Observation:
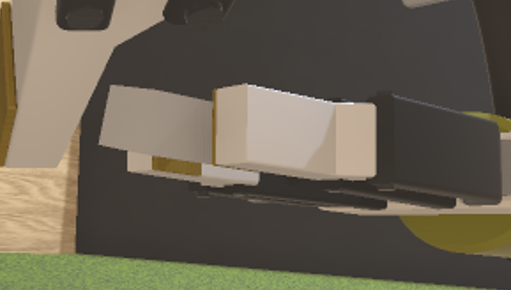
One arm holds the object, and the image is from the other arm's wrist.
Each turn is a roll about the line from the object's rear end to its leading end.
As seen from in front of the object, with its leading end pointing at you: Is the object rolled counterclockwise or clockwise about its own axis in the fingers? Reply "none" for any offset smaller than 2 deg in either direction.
clockwise
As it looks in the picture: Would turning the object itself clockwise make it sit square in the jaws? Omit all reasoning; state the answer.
no
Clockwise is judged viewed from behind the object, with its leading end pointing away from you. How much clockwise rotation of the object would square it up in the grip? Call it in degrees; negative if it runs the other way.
14
